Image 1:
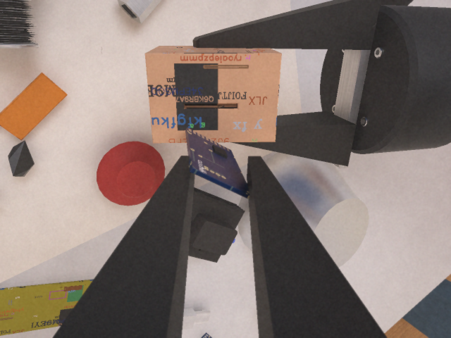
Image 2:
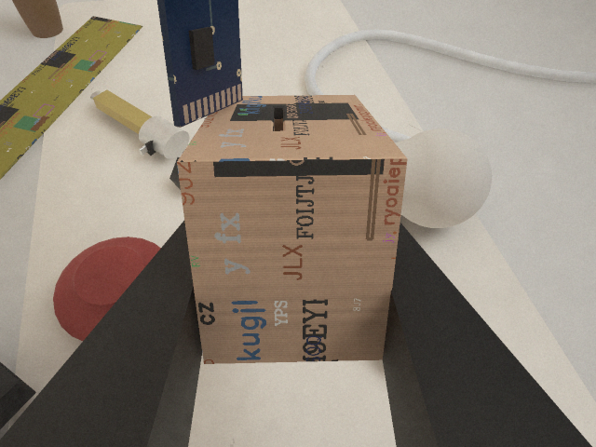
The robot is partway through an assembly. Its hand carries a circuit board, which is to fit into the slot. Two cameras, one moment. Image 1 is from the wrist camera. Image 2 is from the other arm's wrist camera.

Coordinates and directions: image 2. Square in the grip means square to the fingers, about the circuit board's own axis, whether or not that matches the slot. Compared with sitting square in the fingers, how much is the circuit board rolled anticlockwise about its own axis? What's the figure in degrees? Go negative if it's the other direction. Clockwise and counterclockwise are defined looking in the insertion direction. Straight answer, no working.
-30
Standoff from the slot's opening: 0.9 mm
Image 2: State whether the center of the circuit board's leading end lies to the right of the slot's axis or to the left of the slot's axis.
Left
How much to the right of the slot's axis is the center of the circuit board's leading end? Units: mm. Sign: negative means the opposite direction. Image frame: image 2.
-14.0
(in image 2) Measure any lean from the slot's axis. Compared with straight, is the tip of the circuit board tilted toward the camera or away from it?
The tip is tilted 5° away from the camera.
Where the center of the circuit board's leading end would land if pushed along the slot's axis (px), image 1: (208, 139)
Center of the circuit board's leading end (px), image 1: (208, 140)
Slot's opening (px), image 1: (210, 106)
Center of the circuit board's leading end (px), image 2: (211, 112)
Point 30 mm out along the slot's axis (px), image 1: (211, 129)
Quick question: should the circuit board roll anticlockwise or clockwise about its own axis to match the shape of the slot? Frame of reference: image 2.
Anticlockwise
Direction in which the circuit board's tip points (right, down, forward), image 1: [-0.13, -0.39, 0.91]
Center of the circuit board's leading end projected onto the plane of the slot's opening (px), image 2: (211, 116)
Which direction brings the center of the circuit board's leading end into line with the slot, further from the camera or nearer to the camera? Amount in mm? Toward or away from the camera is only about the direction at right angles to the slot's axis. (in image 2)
2.2 mm nearer
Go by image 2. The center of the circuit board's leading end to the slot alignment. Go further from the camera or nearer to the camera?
Nearer
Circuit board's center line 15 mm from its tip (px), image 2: (204, 36)
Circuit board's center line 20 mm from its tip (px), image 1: (214, 157)
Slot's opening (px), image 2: (278, 117)
